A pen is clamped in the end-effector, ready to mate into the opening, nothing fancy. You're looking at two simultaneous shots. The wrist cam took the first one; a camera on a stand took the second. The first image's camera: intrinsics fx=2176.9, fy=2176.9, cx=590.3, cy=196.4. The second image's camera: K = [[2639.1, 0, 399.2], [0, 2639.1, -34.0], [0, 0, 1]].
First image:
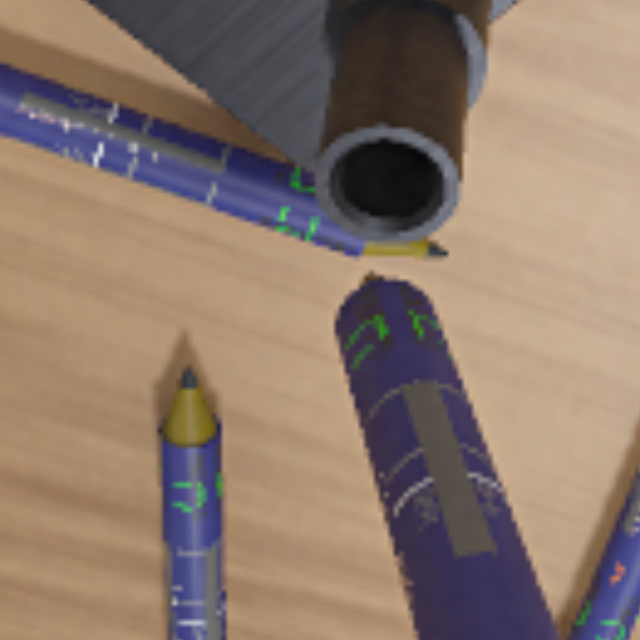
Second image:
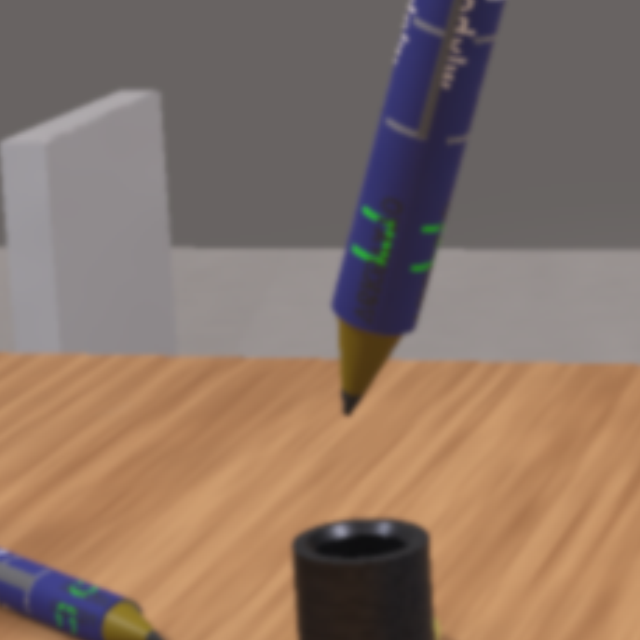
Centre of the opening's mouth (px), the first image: (387, 186)
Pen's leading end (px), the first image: (370, 276)
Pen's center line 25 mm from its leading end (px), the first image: (402, 374)
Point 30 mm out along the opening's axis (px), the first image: (365, 363)
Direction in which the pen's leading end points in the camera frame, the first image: [-0.22, -0.35, 0.91]
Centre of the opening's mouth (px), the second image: (360, 539)
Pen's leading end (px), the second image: (346, 414)
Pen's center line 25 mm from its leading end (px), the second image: (398, 223)
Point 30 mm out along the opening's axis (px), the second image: (345, 293)
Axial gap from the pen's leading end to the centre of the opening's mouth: 15.2 mm
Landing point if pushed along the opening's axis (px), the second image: (354, 538)
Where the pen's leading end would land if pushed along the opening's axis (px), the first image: (380, 191)

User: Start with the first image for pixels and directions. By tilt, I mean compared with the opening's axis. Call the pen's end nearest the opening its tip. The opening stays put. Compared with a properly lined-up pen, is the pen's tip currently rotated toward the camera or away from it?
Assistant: The tip is rotated 18° away from the camera.

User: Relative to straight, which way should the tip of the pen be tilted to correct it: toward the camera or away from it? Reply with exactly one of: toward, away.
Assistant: toward

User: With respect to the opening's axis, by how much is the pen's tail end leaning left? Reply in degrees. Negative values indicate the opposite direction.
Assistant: -10
